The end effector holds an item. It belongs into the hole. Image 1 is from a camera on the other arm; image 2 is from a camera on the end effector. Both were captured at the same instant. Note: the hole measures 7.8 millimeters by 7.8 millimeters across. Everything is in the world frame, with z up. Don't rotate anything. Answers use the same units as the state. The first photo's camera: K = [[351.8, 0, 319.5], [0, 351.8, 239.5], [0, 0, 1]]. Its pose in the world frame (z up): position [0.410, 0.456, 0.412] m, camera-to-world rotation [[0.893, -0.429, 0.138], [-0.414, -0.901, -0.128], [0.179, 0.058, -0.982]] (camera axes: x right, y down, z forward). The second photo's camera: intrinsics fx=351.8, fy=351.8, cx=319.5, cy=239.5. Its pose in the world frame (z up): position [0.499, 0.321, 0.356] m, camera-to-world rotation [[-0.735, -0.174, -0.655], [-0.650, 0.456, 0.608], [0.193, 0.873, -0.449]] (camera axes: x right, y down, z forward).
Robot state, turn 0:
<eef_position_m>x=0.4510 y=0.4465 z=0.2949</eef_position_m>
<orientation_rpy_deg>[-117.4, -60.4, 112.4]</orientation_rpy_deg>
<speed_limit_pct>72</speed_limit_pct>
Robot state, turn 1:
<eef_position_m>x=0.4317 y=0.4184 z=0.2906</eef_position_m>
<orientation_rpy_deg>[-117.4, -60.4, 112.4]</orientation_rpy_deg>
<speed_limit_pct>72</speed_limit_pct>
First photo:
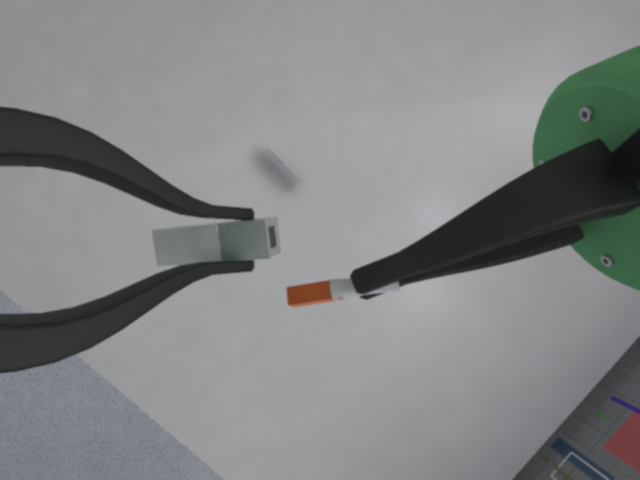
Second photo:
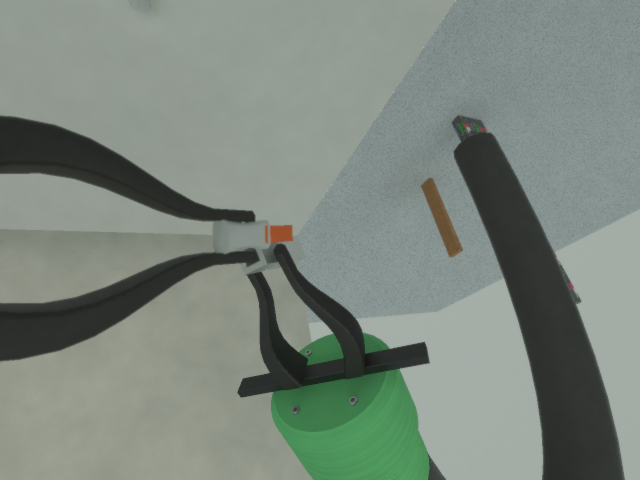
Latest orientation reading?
[-117.4, -60.4, 112.4]
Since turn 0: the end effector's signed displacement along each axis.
x=-0.0193 y=-0.0281 z=-0.0043
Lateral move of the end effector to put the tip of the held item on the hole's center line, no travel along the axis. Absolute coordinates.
x=0.4387 y=0.4407 z=0.2927
